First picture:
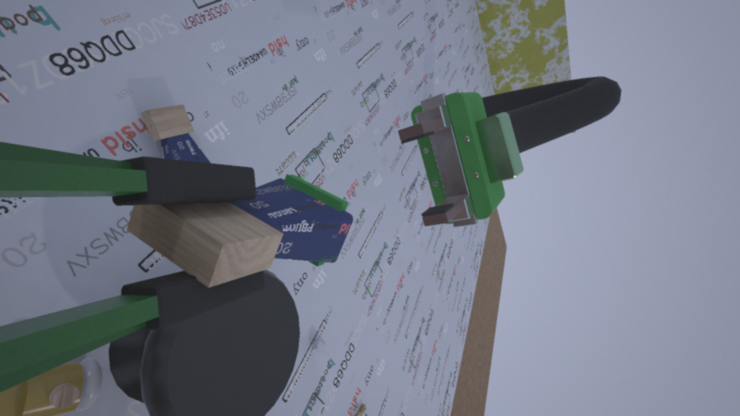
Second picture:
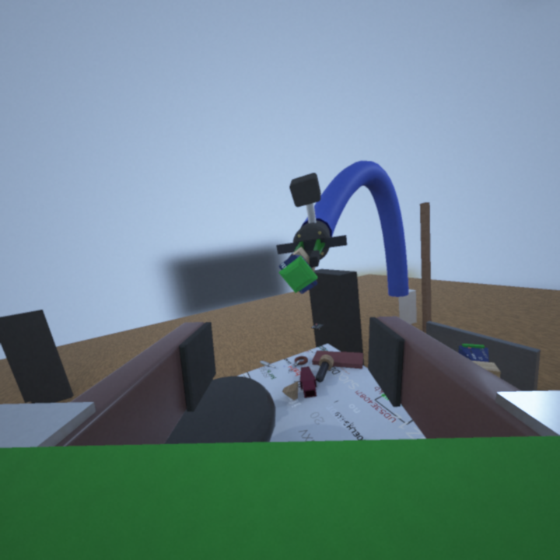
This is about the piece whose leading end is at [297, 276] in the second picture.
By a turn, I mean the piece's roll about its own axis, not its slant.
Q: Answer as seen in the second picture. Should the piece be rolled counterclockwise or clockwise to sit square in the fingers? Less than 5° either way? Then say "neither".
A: clockwise
